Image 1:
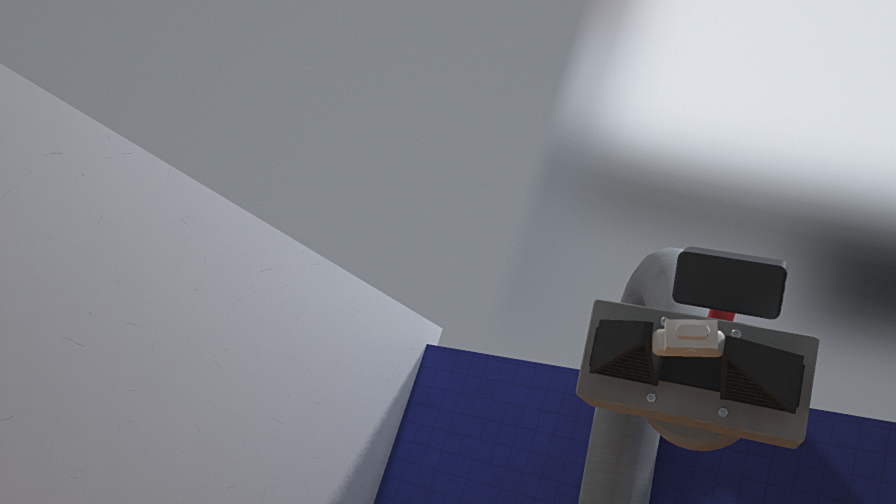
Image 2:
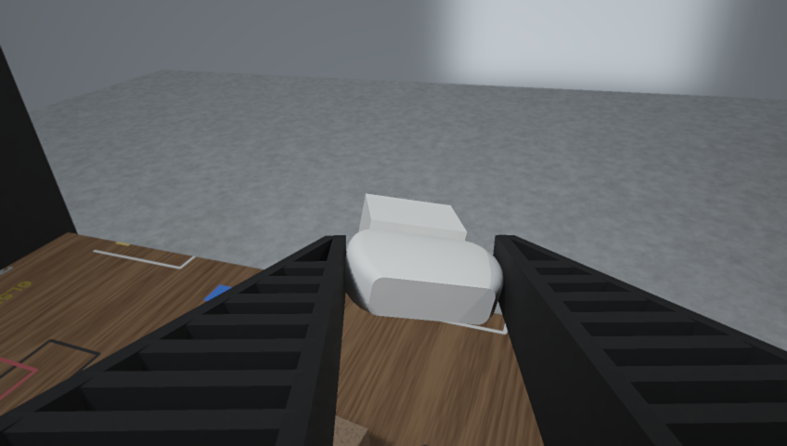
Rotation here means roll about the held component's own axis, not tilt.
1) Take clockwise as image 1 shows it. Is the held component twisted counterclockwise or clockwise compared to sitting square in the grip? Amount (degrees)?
counterclockwise, 10.4 degrees
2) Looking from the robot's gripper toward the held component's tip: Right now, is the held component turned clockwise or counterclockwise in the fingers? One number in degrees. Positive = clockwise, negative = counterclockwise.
10.4
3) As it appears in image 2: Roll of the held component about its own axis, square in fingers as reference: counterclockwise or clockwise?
clockwise
